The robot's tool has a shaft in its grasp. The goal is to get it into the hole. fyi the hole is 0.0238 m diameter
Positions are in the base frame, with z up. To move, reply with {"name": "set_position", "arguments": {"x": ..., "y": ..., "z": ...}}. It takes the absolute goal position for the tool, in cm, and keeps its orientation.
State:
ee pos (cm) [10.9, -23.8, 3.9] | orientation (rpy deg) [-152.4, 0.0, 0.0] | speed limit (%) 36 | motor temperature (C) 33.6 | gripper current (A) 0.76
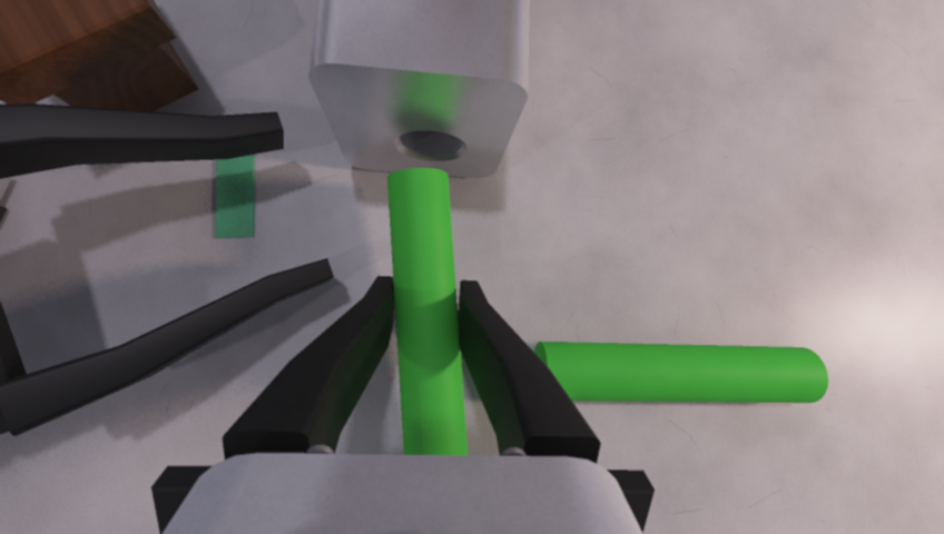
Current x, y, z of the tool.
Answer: [10.9, -23.8, 3.9]
